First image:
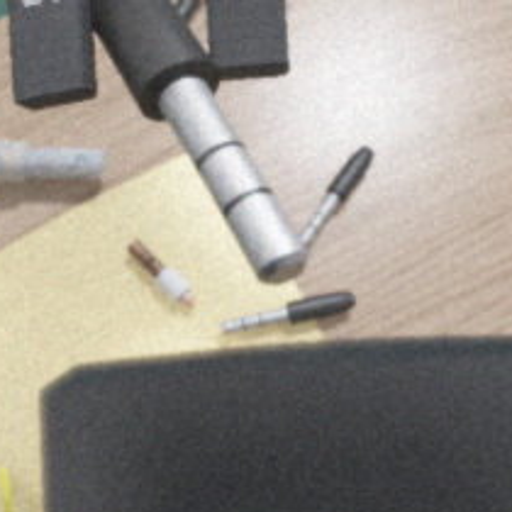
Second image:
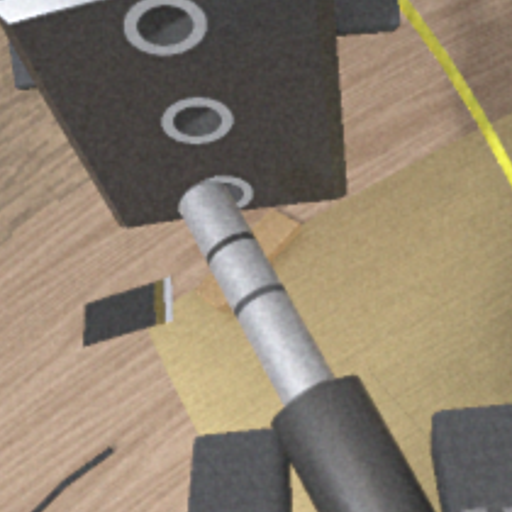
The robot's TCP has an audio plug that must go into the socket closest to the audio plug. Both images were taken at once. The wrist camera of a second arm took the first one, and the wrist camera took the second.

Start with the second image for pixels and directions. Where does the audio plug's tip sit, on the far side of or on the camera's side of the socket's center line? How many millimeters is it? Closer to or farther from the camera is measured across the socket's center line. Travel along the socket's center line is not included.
Camera's side, 2.2 mm

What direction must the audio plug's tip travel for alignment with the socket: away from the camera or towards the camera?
Away

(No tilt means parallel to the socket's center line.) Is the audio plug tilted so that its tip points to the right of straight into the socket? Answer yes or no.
no
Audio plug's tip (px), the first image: (287, 274)
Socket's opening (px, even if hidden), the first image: (304, 401)
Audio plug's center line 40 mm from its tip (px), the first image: (151, 45)
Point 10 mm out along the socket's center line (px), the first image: (298, 312)
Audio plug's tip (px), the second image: (200, 193)
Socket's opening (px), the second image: (197, 121)
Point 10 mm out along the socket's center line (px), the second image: (196, 179)
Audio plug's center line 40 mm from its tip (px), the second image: (360, 483)
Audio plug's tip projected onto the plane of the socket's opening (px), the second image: (200, 110)
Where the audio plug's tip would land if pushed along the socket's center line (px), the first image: (295, 398)
